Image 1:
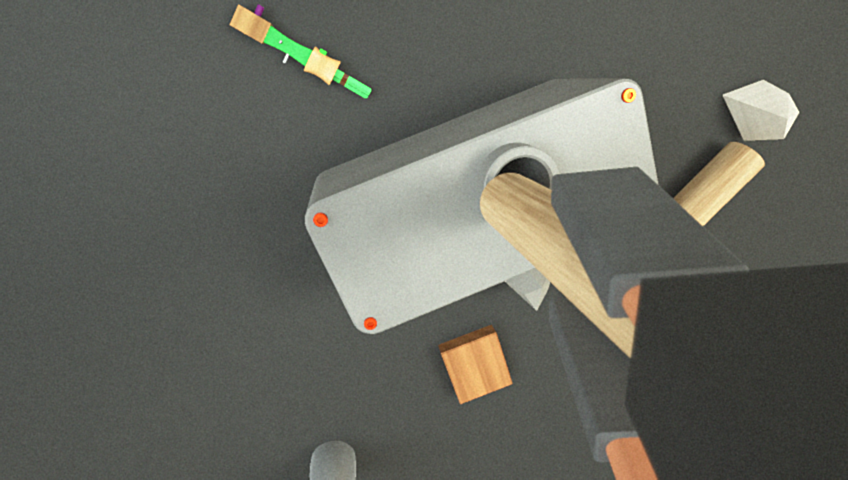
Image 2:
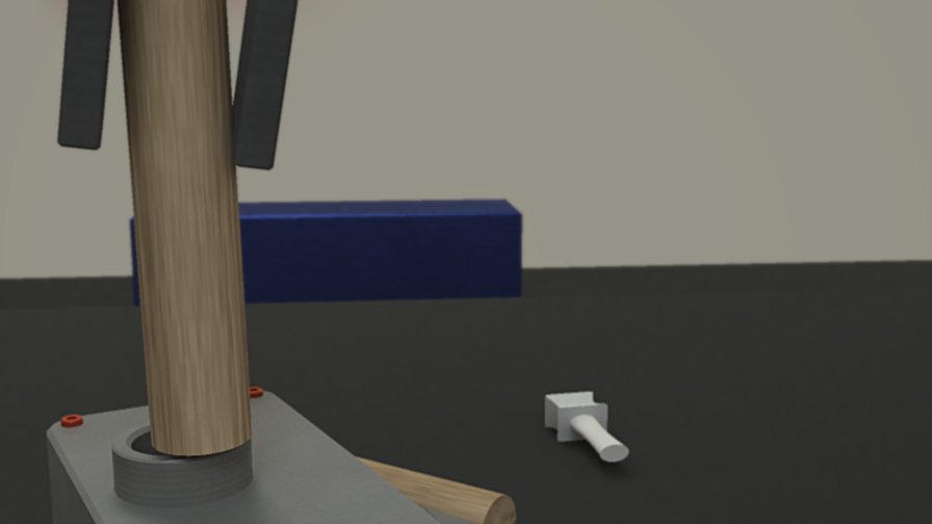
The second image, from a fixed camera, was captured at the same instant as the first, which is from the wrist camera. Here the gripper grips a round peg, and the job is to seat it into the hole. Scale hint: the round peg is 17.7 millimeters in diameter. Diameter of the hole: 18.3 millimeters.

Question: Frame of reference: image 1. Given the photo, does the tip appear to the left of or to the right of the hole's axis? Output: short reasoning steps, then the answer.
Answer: Tip at (508, 201), hole at (523, 187)
Gap along the axis ≈ 1.4 mm
Pushed straight in, it lands at (506, 200)
Its miss has a component of 15.8 px to the left
Scale that way ≈ 3.09 px/mm
Offset = 15.8 / 3.09 = 5.1 mm
Answer: left
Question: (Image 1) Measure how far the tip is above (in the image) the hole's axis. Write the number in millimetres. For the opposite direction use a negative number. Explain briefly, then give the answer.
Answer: Tip at (508, 201), hole at (523, 187)
Gap along the axis ≈ 1.4 mm
Pushed straight in, it lands at (506, 200)
Its miss has a component of 12.7 px toward the bottom of the picture
Scale that way ≈ 3.16 px/mm
Offset = 12.7 / 3.16 = 4.0 mm
Answer: -4.0
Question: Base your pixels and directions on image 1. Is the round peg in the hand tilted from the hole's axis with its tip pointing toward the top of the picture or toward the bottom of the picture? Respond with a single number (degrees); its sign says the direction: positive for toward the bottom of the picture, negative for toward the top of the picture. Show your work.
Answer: Tip at (508, 201)
30 mm back along its center line: (547, 229)
If it were straight, that would be at (548, 231)
The difference has a component of 2.3 px toward the top of the picture
At about 3.87 px/mm, that's 2.3 / 3.87 = 0.6 mm
Its rear end leans asin(0.6 / 30) = 1° that way, so its tip points toward the bottom of the picture
Answer: 1
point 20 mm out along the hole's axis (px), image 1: (550, 203)
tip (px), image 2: (202, 437)
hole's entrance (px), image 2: (182, 436)
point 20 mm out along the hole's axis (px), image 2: (177, 331)
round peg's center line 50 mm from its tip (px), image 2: (183, 161)
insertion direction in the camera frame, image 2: [0.00, 0.98, 0.19]
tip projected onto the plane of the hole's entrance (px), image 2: (202, 444)
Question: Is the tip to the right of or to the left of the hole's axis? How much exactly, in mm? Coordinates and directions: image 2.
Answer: right, 3.5 mm
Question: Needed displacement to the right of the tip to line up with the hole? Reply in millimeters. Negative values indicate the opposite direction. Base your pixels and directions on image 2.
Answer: -3.5
